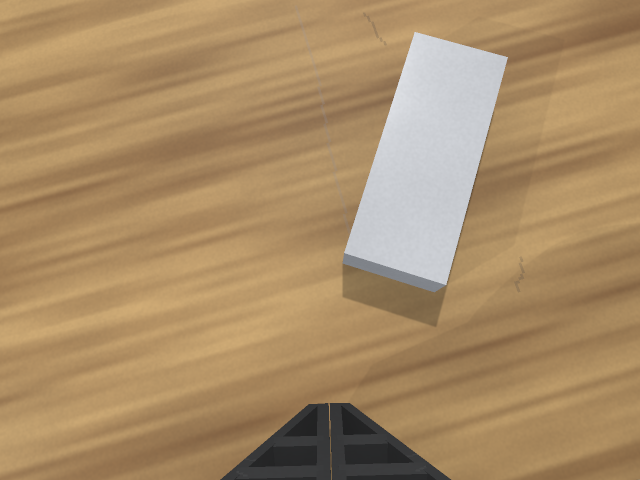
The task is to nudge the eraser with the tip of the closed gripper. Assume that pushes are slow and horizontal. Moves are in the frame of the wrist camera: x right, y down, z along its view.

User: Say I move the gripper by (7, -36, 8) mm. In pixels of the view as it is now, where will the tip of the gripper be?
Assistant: (360, 235)

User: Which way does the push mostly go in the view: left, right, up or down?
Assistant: up

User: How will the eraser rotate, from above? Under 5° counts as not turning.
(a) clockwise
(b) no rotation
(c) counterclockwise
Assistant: a
